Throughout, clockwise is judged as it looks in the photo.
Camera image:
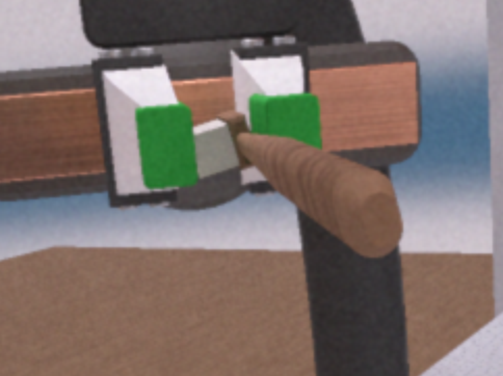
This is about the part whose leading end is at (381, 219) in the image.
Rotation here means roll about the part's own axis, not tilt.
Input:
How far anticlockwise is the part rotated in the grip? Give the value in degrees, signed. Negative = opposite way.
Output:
13
